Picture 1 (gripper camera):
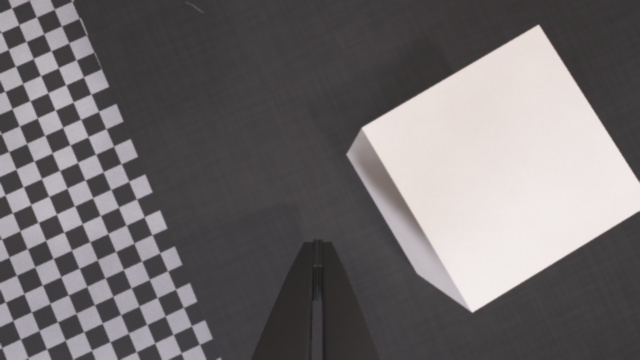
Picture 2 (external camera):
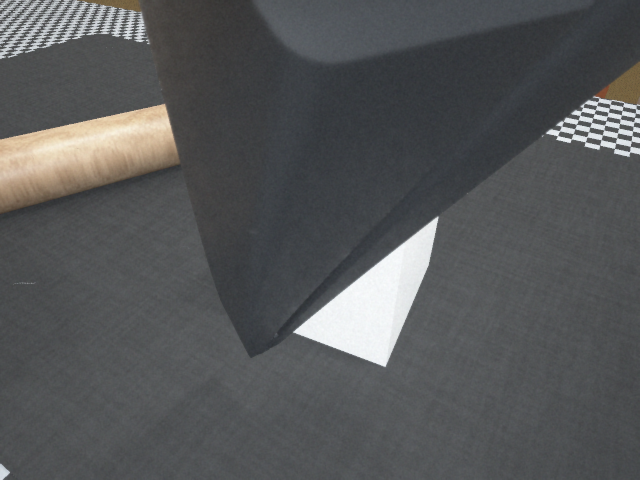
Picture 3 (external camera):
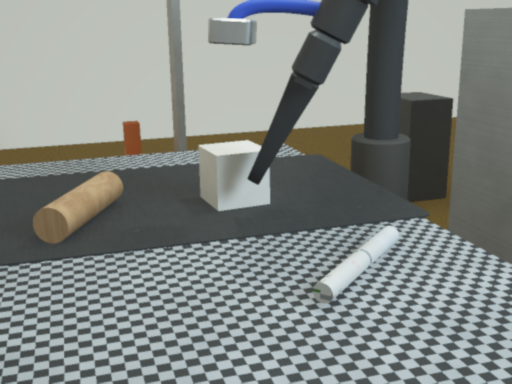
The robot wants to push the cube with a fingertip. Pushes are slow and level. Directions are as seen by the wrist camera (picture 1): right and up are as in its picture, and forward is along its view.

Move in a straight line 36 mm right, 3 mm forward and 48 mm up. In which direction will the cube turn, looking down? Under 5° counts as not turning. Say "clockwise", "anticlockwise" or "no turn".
clockwise
